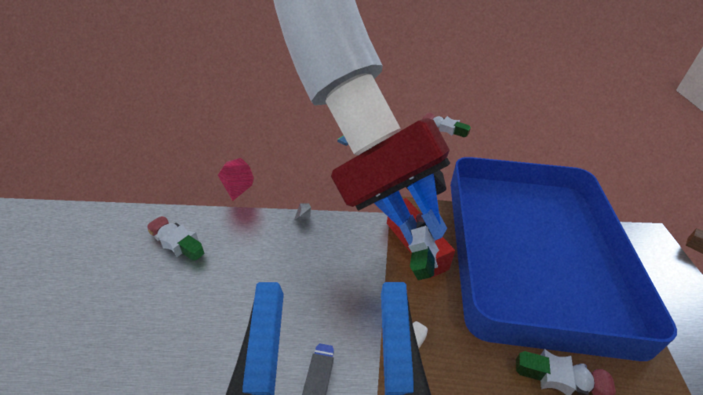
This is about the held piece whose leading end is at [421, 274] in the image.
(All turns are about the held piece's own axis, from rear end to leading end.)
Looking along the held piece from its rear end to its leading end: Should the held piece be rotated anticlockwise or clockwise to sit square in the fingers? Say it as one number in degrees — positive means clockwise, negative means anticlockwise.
7.7
